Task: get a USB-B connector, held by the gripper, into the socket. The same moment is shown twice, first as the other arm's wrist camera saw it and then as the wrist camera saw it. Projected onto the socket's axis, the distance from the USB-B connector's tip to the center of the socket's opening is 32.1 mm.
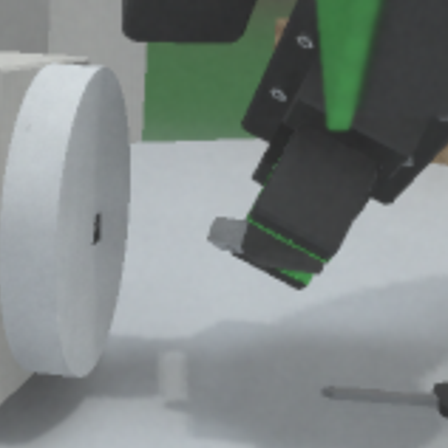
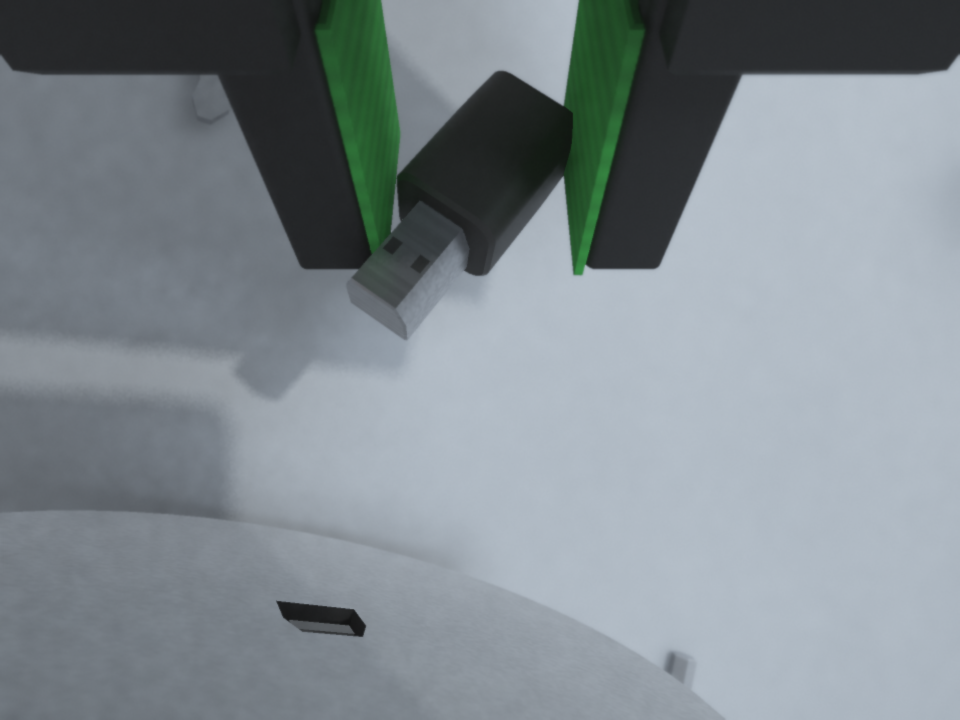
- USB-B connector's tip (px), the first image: (216, 232)
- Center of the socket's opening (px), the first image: (97, 228)
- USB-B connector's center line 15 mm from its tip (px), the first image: (265, 240)
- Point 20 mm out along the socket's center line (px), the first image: (169, 234)
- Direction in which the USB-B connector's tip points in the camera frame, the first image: [-0.82, -0.17, 0.54]
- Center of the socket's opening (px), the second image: (324, 618)
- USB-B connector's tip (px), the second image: (374, 309)
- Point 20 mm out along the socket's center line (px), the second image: (378, 428)
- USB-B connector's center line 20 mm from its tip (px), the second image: (481, 183)
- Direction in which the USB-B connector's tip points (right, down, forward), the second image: [-0.57, 0.76, -0.31]
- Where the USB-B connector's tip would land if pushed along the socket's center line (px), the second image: (284, 618)
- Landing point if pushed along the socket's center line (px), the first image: (101, 222)
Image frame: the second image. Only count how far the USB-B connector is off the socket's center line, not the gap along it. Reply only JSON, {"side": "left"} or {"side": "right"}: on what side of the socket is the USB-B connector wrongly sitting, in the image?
{"side": "left"}
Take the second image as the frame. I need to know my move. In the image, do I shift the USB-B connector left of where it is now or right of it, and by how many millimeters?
Right of it, 3.8 mm
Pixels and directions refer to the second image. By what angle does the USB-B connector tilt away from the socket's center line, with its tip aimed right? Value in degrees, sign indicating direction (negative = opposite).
-22
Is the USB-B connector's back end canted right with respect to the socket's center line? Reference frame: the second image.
Yes
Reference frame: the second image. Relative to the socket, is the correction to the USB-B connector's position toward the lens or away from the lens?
Away from the lens
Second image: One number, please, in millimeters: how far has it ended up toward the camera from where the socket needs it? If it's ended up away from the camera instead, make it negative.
+2.1 mm
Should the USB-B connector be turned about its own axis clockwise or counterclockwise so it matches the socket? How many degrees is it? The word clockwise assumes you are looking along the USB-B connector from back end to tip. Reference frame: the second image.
27° counterclockwise
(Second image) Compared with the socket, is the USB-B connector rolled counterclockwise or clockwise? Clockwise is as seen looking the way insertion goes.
Clockwise
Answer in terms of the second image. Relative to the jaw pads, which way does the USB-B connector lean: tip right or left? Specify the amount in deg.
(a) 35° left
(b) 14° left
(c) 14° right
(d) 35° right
a
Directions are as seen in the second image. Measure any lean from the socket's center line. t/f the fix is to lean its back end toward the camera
true
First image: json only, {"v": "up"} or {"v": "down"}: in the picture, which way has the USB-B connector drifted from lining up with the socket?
{"v": "up"}
